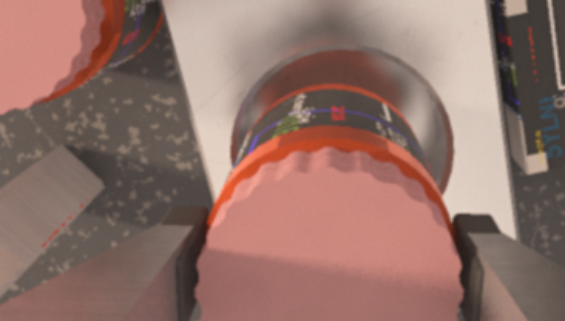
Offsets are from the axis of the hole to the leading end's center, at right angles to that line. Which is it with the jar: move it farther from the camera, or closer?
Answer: Move it closer to the camera, 4.6 mm.

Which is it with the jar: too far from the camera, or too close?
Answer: Too far from the camera, 4.6 mm.

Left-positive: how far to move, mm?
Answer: -3.2 mm
